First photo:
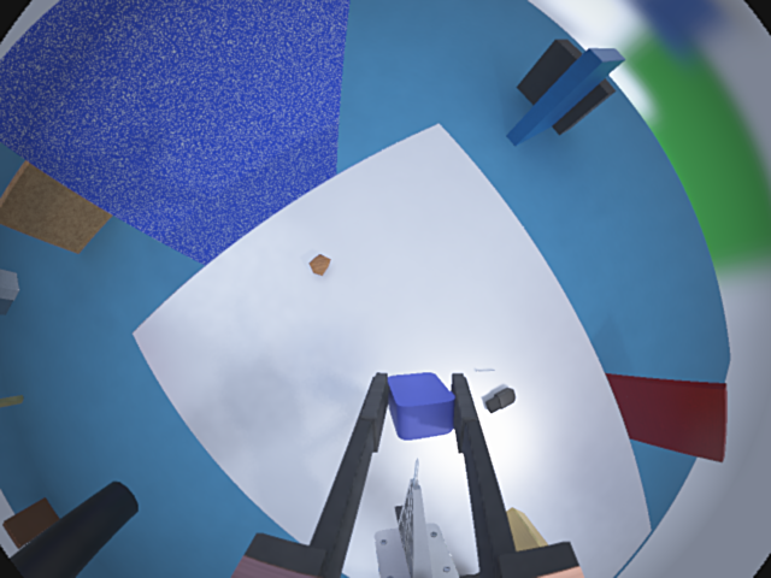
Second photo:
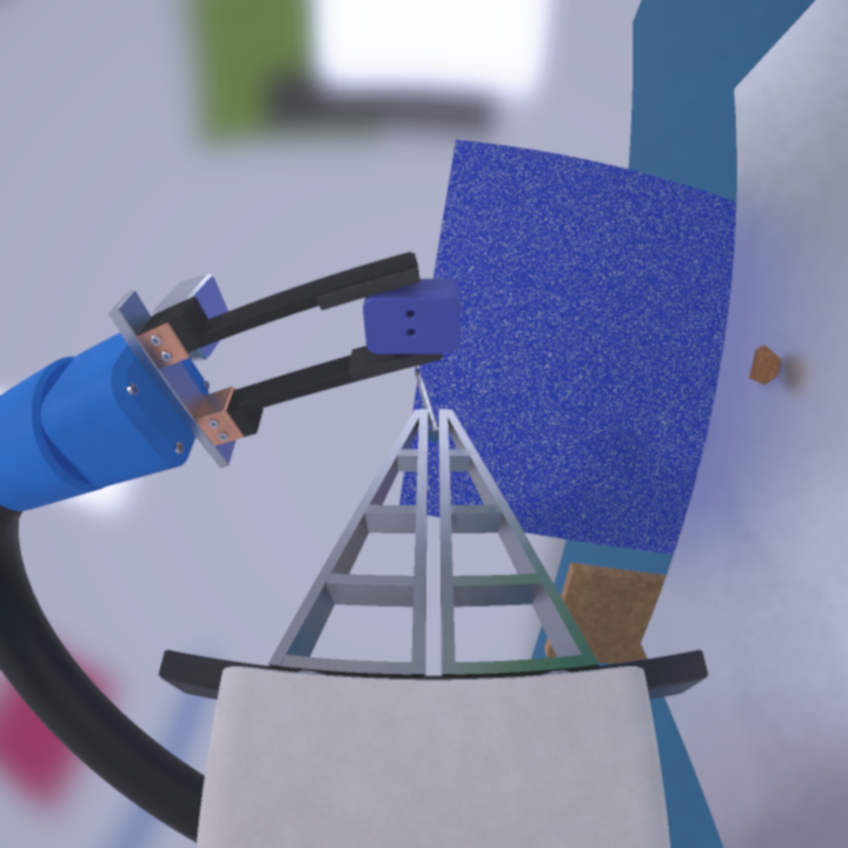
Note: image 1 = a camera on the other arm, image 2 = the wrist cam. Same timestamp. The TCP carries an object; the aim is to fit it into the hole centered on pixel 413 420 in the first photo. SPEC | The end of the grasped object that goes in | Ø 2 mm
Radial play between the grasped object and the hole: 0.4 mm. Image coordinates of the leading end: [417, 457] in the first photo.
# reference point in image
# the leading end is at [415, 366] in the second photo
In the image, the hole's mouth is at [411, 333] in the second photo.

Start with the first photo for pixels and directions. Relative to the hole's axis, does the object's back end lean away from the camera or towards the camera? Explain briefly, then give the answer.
Leading end at [417, 457]
20 mm back along its center line: [415, 481]
If it were straight, that would be at [417, 486]
The difference has a component of 4.9 px away from the camera
At about 1.22 px/mm, that's 4.9 / 1.22 = 4.0 mm
Its back end leans asin(4.0 / 20) = 12° that way, so its leading end points towards the camera
Final answer: Away
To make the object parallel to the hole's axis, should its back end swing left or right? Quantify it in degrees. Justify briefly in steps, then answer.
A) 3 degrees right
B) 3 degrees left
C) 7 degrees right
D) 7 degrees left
Leading end at [417, 457]
20 mm back along its center line: [415, 481]
If it were straight, that would be at [417, 486]
The difference has a component of 2.0 px left
At about 1.93 px/mm, that's 2.0 / 1.93 = 1.0 mm
Its back end leans asin(1.0 / 20) = 3° that way, so its leading end points right
Final answer: A
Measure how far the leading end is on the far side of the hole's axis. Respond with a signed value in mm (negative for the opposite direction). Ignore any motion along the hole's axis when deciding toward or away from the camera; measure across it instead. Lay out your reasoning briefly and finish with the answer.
The first photo: leading end at [417, 457], hole at [413, 420]
The second photo: leading end at [415, 366], hole at [411, 333]
Let g be the gap along the axis, d the offset away from the first photo's camera, and s the offset to the right in the first photo
s ≈ 2.0 mm
In the first photo it looks 19.1 mm out along the axis: 0.86 g - 0.5 d = 19.1
In the second photo it looks 2.2 mm across the axis (right is positive): 0.95 d - 0.31 s = 2.2
Solving: g = 23.9 mm, d = 3.0 mm
Final answer: 3.0
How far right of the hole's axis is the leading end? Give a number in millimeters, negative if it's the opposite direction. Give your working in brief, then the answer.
Leading end at [417, 457], hole at [413, 420]
Gap along the axis ≈ 23.7 mm
Pushed straight in, it lands at [418, 417]
Its miss has a component of 4.4 px right
Scale that way ≈ 2.25 px/mm
Offset = 4.4 / 2.25 = 2.0 mm
Final answer: 2.0
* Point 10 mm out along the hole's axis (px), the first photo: [413, 438]
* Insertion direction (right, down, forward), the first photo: [-0.04, -1.00, -0.09]
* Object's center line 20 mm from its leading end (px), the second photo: [428, 408]
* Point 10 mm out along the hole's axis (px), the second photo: [410, 348]
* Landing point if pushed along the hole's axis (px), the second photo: [417, 326]
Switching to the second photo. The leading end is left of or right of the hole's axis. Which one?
Right
